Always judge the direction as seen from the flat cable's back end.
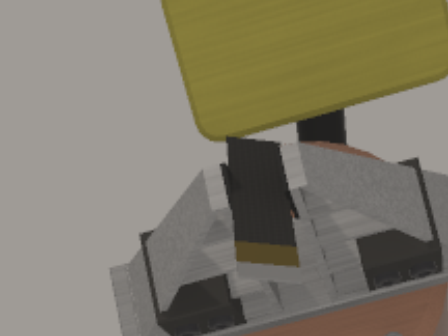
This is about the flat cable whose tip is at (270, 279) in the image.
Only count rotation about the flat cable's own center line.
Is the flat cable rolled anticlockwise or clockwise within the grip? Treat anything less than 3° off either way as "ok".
anticlockwise
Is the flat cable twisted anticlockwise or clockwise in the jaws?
anticlockwise
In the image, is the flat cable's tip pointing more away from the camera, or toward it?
toward
